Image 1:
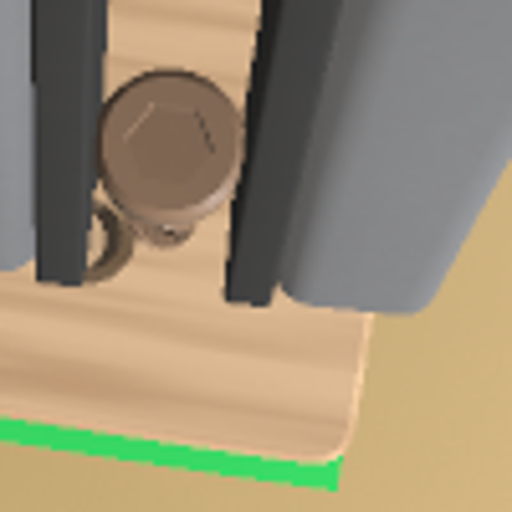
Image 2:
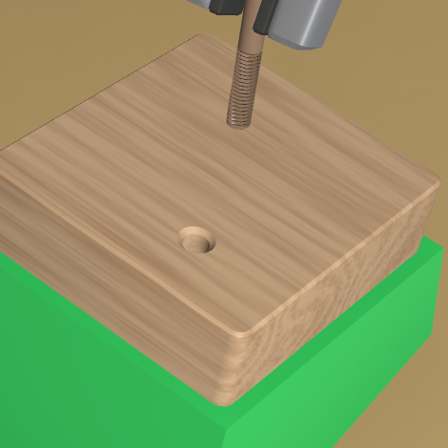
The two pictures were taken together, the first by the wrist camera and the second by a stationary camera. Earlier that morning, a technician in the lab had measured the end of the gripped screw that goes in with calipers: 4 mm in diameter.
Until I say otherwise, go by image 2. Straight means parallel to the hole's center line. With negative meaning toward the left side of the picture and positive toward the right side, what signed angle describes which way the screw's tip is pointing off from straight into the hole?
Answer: +3°
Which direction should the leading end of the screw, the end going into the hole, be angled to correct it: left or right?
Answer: left
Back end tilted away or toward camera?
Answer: away
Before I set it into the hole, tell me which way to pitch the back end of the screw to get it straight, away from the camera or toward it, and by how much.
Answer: Toward the camera by 6°
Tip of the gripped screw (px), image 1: (162, 212)
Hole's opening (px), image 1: (86, 233)
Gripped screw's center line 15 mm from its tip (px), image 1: (165, 177)
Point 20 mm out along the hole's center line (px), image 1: (108, 225)
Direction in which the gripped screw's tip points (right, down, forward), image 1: [-0.07, 0.11, 0.99]
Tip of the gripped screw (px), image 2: (238, 123)
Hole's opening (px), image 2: (196, 239)
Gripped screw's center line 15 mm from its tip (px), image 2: (251, 40)
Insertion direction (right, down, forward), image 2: [-0.18, 0.69, 0.70]
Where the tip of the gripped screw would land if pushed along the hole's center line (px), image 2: (210, 244)
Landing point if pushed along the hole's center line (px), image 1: (122, 226)
